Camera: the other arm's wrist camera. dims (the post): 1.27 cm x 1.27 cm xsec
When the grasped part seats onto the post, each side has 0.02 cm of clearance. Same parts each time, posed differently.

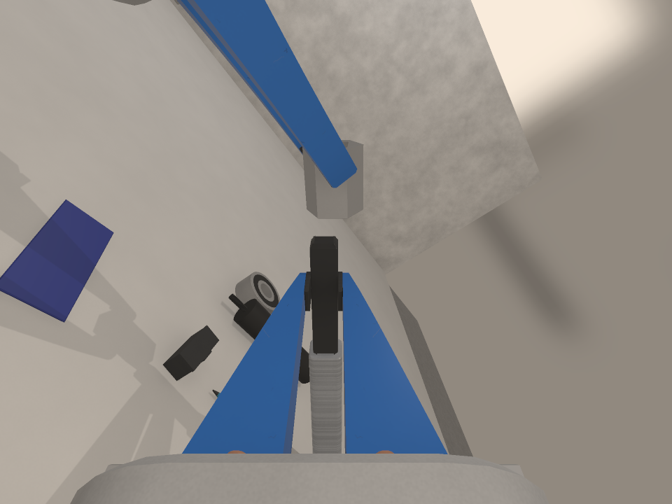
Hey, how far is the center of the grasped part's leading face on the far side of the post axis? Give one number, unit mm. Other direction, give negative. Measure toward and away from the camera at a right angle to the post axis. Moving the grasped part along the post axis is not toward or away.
7

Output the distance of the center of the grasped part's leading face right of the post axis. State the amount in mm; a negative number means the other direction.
5

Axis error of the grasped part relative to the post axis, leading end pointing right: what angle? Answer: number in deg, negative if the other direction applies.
2

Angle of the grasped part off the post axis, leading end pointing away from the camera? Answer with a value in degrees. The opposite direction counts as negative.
3
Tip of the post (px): [324, 239]

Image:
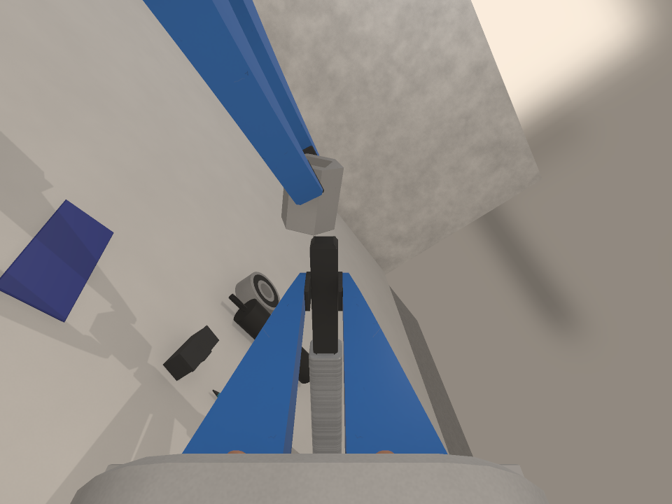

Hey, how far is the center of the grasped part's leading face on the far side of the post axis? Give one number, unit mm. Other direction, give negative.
7

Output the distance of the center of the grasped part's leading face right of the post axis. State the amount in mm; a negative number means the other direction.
-8

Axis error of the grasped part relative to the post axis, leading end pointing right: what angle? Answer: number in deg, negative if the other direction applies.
-8

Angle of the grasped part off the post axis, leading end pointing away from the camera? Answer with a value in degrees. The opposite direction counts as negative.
4
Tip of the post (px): [324, 239]

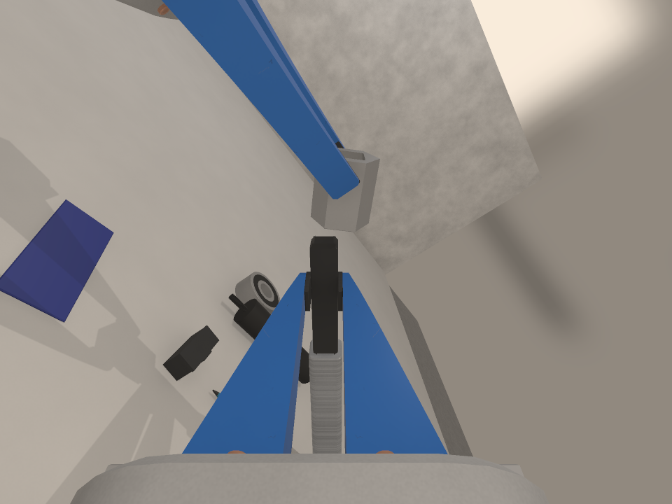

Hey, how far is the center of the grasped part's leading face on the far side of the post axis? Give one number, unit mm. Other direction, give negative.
0

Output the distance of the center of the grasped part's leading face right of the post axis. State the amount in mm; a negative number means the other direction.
7

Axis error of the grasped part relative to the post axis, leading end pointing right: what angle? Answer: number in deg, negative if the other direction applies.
-7

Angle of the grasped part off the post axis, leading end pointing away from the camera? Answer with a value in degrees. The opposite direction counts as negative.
3
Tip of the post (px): [324, 239]

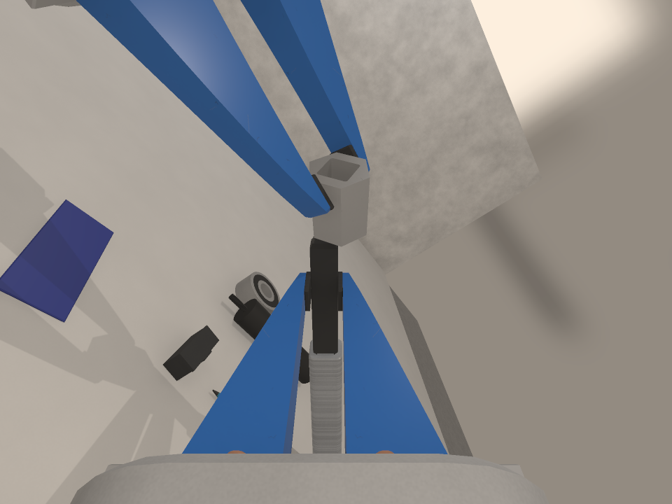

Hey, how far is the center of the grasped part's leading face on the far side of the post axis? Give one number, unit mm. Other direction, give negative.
-3

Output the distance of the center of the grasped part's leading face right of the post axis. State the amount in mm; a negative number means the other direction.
7

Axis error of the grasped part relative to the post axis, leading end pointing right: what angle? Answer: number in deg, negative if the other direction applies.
1

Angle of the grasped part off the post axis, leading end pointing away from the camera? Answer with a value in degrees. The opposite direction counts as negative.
20
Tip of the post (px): [324, 239]

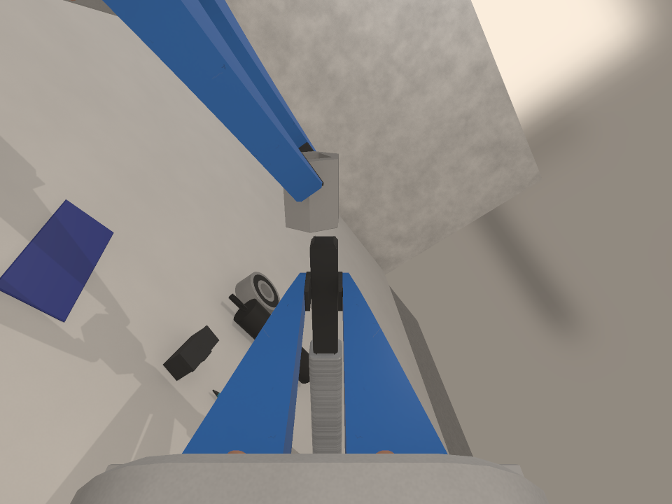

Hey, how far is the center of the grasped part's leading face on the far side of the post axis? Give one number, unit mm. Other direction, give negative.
1

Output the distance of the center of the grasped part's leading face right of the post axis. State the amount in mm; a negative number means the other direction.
-5

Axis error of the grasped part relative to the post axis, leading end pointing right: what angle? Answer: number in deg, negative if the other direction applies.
0

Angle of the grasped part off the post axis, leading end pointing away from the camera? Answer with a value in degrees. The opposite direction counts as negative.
0
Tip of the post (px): [324, 239]

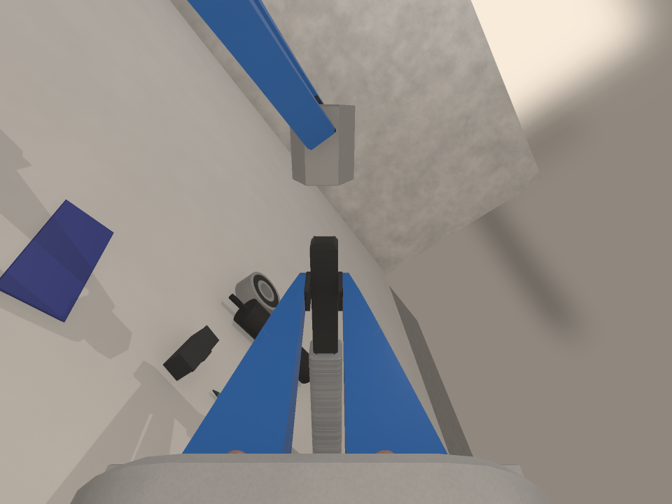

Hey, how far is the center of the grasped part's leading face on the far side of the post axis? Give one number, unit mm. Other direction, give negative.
0

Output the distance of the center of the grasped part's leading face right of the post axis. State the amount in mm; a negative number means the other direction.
0

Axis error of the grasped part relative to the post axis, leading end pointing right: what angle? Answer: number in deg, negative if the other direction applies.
0

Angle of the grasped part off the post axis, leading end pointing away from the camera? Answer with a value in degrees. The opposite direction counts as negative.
0
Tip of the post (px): [324, 239]

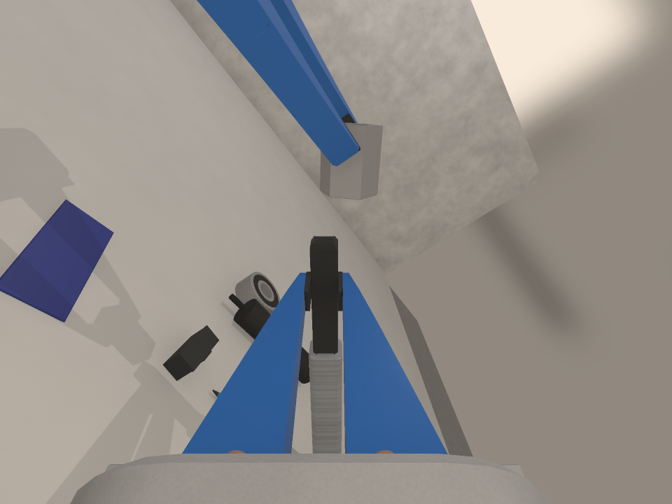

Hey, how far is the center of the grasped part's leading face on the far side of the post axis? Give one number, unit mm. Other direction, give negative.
6

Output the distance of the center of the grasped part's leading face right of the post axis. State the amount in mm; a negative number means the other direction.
11

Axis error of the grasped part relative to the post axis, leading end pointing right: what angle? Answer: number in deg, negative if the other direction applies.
-2

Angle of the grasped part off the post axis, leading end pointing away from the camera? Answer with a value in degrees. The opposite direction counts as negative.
-2
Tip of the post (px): [324, 239]
